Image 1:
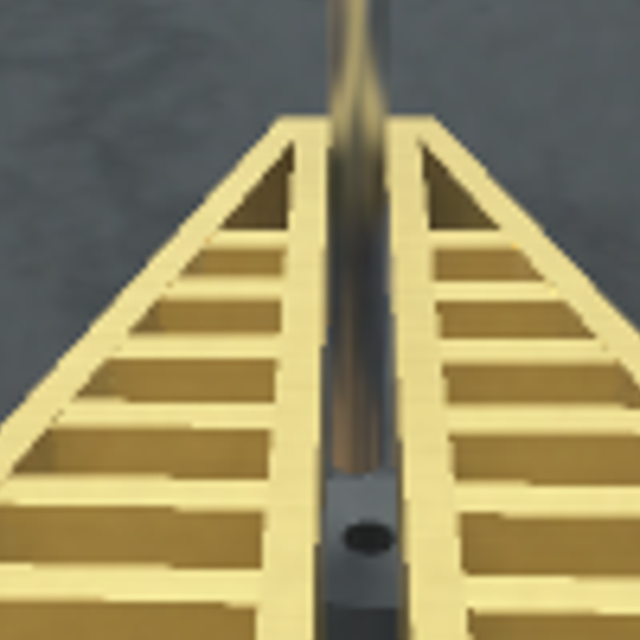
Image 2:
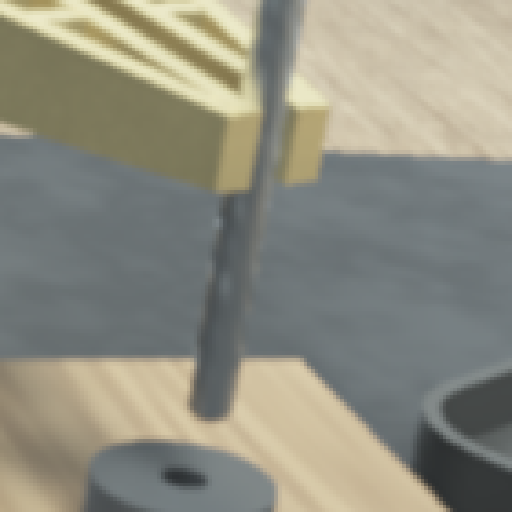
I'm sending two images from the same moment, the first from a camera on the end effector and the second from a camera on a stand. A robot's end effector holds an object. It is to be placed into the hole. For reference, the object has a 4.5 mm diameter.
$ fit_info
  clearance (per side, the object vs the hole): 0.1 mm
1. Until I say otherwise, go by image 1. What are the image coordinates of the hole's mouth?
(369, 538)

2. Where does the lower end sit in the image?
(356, 466)

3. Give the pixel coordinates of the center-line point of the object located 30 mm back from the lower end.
(357, 145)

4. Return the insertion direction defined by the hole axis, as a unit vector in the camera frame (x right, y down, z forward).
[0.06, 0.92, 0.39]

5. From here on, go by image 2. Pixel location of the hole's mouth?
(184, 478)

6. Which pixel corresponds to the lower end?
(208, 415)

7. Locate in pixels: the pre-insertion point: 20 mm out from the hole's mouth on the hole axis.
(214, 283)

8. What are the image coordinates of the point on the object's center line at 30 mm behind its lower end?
(261, 114)

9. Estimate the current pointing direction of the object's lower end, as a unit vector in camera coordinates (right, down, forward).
[-0.18, 0.86, 0.48]

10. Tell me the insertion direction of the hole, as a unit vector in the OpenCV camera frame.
[-0.16, 0.88, 0.45]

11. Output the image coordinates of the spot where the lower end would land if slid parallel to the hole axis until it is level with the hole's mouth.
(198, 480)

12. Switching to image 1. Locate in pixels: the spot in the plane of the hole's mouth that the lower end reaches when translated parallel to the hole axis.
(357, 531)

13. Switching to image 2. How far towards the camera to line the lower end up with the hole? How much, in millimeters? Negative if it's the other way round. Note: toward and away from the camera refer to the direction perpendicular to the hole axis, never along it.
0

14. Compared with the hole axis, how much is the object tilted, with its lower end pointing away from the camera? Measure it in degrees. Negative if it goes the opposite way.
1.7

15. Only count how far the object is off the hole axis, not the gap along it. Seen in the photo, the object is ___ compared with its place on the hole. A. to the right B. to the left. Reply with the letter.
A
